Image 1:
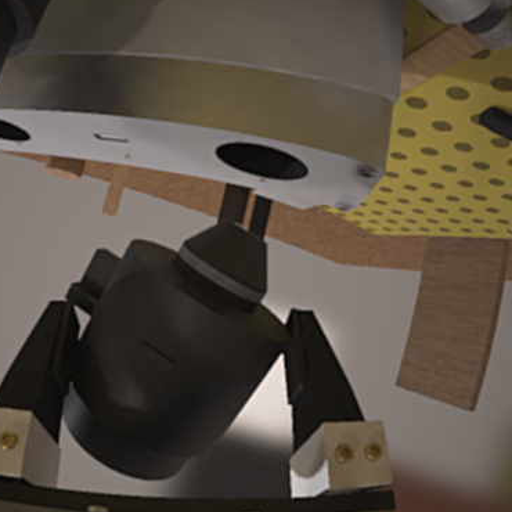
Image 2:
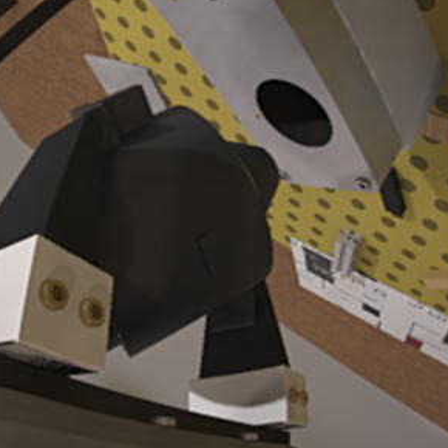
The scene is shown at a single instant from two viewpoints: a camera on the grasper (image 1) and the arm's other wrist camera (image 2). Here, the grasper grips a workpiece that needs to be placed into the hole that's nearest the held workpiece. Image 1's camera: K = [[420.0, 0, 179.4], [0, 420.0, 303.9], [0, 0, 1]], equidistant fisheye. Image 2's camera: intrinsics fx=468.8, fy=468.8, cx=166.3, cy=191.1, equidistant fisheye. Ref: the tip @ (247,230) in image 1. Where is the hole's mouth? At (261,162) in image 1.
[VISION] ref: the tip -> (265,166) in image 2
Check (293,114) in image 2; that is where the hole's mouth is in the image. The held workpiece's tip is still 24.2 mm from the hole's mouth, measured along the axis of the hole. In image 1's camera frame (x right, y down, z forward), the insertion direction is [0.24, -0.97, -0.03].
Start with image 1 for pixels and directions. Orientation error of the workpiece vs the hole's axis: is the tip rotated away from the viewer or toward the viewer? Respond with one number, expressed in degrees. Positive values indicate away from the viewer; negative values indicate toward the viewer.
-12
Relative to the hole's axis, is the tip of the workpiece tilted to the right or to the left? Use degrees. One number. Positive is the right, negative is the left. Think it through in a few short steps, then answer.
Tip at (247,230)
50 mm back along its center line: (166,363)
If it were straight, that would be at (206,390)
The difference has a component of 47.7 px to the left
At about 3.15 px/mm, that's 47.7 / 3.15 = 15.1 mm
Its rear end leans asin(15.1 / 50) = 18° that way, so its tip points to the right
Answer: 18
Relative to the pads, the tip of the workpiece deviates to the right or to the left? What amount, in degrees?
Right, 28°
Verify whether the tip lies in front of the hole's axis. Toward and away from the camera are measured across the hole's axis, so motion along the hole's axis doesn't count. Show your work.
Image 1: tip at (247,230), hole at (261,162)
Image 2: tip at (265,166), hole at (293,114)
Let g be the gap along the axis, d the offset away from image 1's camera, and s the offset to the right in image 1
s ≈ 0.4 mm
In image 1 it looks 21.1 mm out along the axis: 0.94 g + 0.34 d = 21.1
In image 2 it looks 3.4 mm across the axis (right is positive): -0.62 d + 0.78 s = 3.4
Solving: g = 24.2 mm, d = -5.0 mm
Answer: Yes
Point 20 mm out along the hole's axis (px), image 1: (248,220)
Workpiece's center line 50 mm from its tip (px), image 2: (123,242)
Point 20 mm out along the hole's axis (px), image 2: (261,155)
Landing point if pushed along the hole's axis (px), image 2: (304,116)
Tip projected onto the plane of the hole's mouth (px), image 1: (264,157)
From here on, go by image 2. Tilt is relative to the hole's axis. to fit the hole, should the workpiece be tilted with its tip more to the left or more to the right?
left
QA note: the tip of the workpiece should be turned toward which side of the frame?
Left
